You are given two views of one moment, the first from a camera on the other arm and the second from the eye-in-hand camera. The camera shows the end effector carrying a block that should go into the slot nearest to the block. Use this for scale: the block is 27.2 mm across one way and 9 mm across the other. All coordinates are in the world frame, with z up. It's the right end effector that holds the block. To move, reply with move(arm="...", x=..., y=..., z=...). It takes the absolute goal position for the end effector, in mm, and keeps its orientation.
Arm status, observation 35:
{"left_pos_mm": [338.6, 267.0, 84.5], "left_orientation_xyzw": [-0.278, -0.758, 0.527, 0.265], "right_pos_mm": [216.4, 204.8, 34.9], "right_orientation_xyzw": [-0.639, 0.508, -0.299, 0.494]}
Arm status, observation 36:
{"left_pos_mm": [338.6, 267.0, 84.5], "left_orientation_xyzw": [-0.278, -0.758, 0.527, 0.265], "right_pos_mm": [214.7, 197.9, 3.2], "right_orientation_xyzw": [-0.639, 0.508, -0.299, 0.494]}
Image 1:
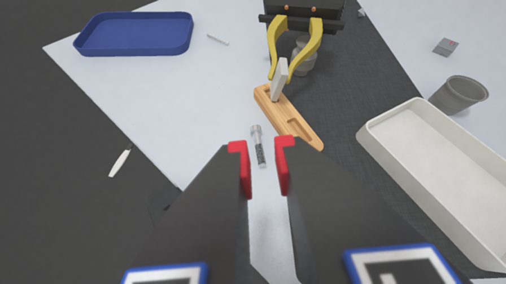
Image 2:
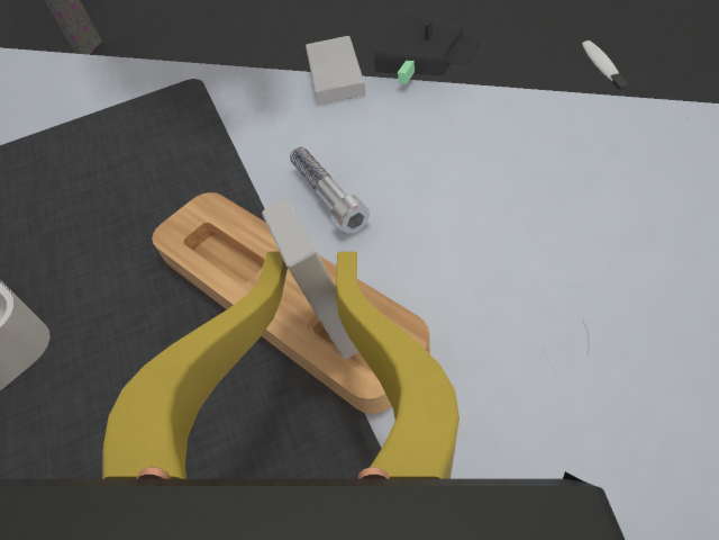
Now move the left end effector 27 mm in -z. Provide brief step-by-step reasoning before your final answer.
Now at [338.6, 267.0, 84.5]
Move by [0.0, 0.0, -27.0]
x: 338.6 + 0.0 = 338.6
y: 267.0 + 0.0 = 267.0
z: 84.5 - 27.0 = 57.5
Answer: move(arm="left", x=338.6, y=267.0, z=57.5)
